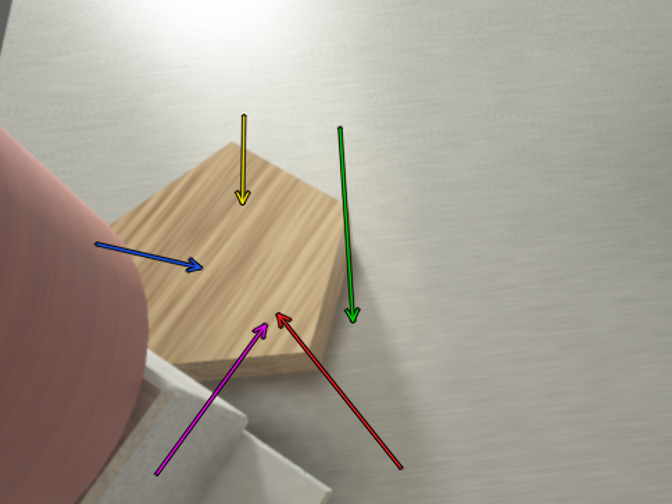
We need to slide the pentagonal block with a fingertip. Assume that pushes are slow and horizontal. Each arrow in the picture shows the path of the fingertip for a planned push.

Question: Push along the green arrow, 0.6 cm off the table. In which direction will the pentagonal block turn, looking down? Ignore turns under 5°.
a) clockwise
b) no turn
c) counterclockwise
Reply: a
